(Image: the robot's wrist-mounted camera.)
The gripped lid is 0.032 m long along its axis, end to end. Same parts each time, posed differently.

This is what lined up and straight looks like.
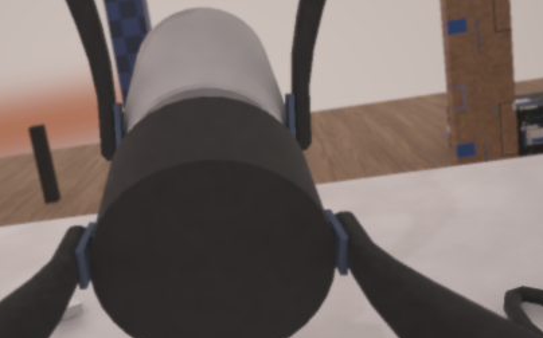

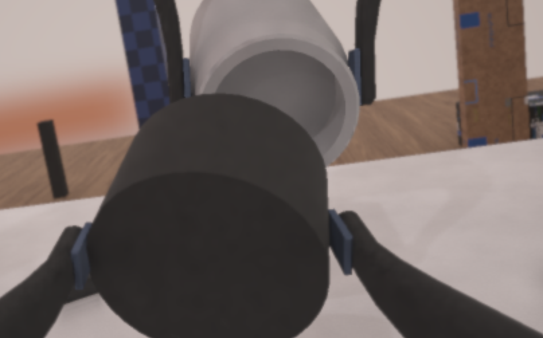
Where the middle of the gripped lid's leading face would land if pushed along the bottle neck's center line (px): [221, 142]

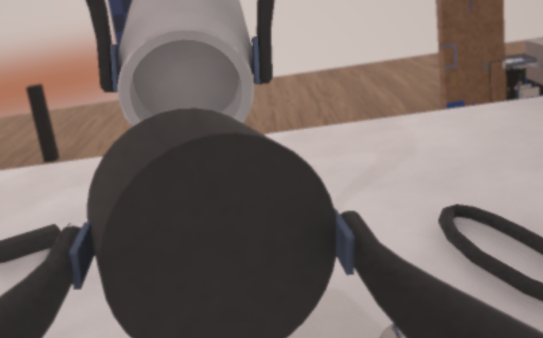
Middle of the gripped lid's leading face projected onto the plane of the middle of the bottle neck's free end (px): [187, 102]

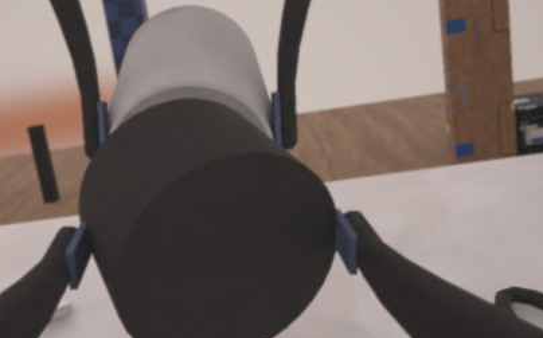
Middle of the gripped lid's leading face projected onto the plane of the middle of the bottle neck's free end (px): [179, 168]

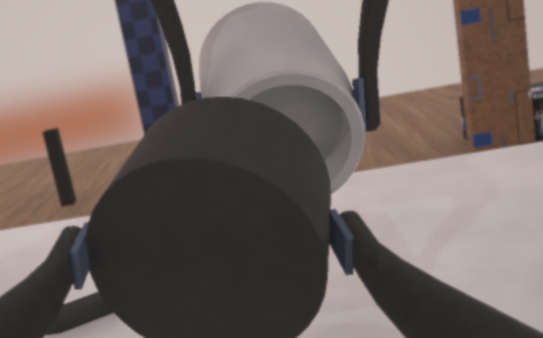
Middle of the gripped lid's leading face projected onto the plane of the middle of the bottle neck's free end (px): [223, 141]

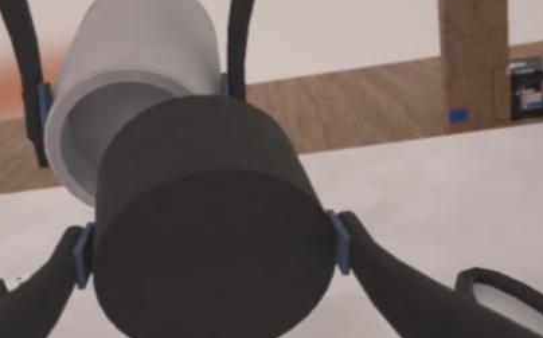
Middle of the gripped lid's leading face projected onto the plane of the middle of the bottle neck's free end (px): [198, 164]

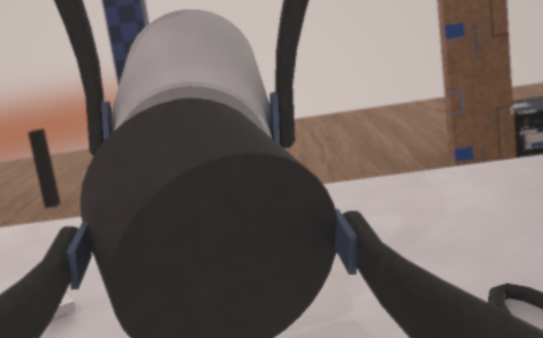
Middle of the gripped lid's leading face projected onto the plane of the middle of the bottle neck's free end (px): [181, 159]

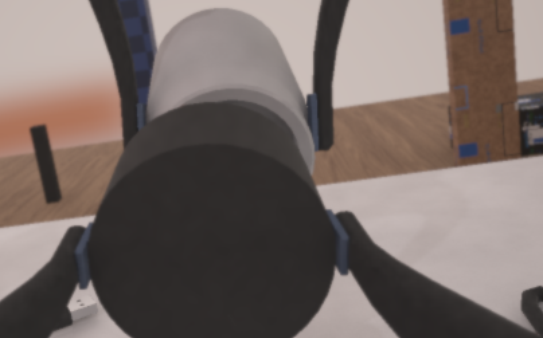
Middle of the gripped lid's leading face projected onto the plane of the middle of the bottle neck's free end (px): [209, 171]
